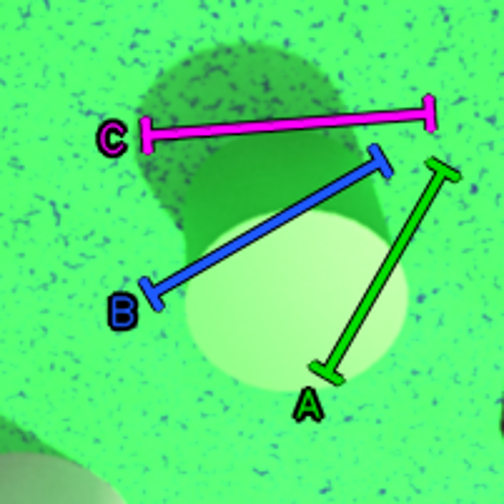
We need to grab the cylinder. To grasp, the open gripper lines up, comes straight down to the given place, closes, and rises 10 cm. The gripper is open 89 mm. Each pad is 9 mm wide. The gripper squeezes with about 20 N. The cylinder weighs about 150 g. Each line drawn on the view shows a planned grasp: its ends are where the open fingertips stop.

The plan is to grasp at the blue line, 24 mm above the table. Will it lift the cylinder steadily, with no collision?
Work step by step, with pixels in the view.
Open fingertips: [151, 294] and [380, 160]
Way in: clear.
The fingers overlap it by 22 mm from their tips.
Width at the pads: 64 mm
Once gripped, the pads press on it about 10° from head-on.
Weight: about 150 g
Center of mass: [287, 255], 14 mm horizontally from the middle of where it's gripped
The pads can hold that.
Answer: Yes
